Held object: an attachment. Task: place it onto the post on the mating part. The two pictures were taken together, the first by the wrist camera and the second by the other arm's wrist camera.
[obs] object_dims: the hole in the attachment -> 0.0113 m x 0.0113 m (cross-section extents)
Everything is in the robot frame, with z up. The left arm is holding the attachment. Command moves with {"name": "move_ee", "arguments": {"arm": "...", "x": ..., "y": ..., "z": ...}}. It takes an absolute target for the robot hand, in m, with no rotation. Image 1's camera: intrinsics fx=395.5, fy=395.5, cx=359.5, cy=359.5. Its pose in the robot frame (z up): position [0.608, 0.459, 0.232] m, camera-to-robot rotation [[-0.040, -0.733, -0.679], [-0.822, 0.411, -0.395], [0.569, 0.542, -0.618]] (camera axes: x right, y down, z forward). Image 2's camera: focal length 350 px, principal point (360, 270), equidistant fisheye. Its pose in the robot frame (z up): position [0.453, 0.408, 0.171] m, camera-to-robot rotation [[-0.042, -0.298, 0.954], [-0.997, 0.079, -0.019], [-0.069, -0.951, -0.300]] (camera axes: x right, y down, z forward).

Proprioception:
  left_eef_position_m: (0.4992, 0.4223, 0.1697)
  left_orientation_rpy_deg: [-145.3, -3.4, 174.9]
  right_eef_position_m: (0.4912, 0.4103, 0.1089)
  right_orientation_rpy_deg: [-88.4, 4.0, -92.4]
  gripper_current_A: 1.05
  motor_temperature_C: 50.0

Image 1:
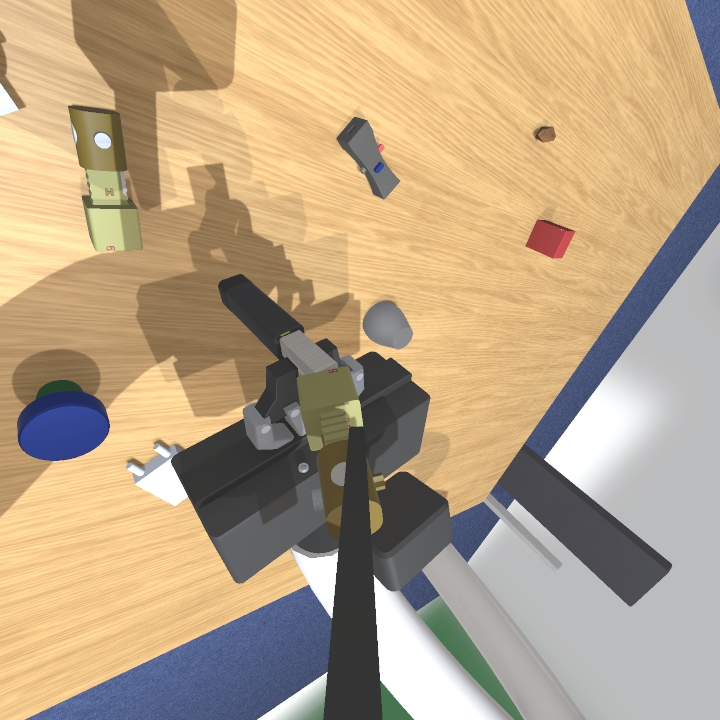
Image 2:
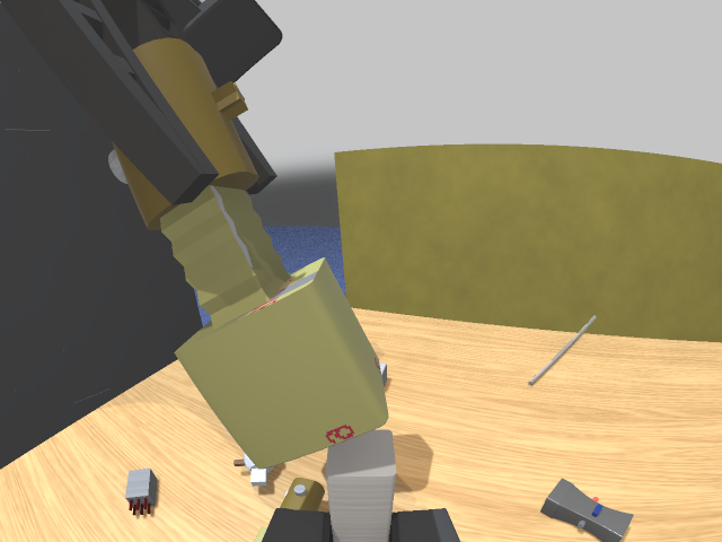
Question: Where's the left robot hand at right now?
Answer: (0.4992, 0.4223, 0.1697)

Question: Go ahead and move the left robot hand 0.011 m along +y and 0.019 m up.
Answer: {"name": "move_ee", "arguments": {"arm": "left", "x": 0.4992, "y": 0.4333, "z": 0.1887}}

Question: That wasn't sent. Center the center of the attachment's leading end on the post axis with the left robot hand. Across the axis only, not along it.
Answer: {"name": "move_ee", "arguments": {"arm": "left", "x": 0.4973, "y": 0.4168, "z": 0.1693}}
